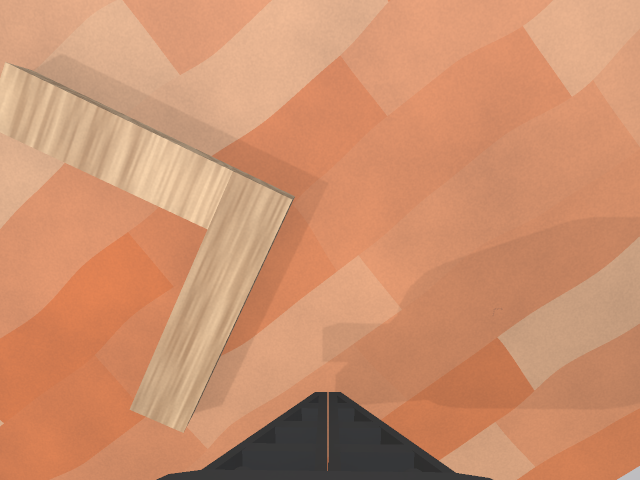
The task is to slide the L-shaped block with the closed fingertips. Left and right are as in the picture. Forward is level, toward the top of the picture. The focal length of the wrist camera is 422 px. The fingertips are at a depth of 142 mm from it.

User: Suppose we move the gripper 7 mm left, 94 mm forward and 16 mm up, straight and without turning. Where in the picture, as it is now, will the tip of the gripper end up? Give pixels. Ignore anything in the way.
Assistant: [302, 112]

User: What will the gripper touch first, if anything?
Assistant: Nothing

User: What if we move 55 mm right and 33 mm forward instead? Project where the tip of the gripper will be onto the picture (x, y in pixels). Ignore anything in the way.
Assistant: [502, 315]
